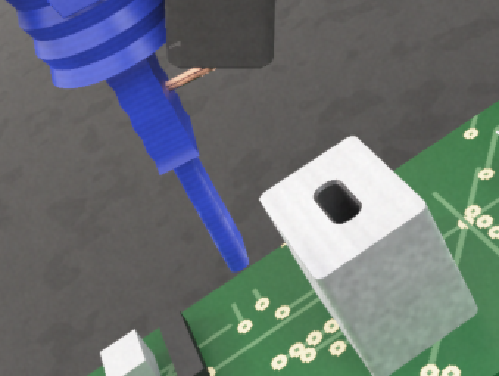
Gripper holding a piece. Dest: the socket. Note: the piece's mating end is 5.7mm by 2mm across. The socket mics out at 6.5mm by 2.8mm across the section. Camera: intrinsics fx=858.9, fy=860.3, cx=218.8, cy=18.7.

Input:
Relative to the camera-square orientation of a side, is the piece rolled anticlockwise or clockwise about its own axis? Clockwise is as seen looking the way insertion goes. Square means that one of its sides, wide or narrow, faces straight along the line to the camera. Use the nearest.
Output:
clockwise

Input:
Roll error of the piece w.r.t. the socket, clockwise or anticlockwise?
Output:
clockwise

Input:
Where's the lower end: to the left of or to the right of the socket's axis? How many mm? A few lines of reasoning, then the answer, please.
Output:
Lower end at (236, 254), socket at (336, 201)
Gap along the axis ≈ 1.2 mm
Pushed straight in, it lands at (242, 262)
Its miss has a component of 112.8 px to the left
Scale that way ≈ 10.08 px/mm
Offset = 112.8 / 10.08 = 11.2 mm
Answer: 11.2 mm left

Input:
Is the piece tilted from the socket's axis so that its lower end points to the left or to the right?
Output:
left

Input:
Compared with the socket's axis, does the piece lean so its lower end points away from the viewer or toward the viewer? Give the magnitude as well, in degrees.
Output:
5° toward
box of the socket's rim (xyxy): [316, 181, 358, 221]
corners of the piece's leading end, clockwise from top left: (223, 243), (241, 234), (251, 266), (231, 275)
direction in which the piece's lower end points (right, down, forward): [0.43, 0.84, 0.32]
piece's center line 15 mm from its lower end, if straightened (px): (164, 141)
